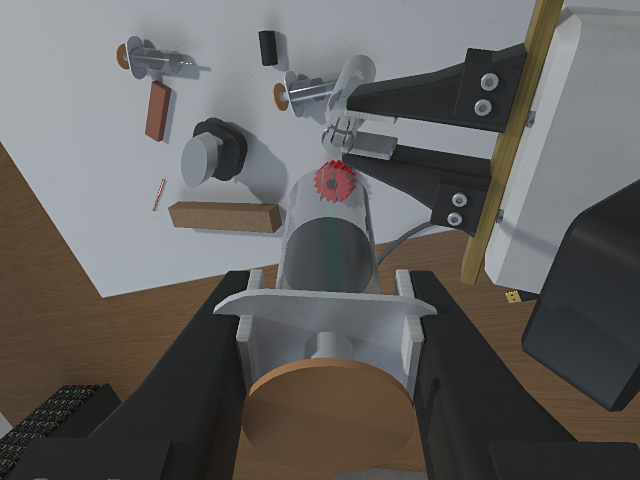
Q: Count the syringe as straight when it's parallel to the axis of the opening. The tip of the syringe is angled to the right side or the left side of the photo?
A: It is angled to the left side.
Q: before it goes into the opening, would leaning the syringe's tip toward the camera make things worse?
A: no
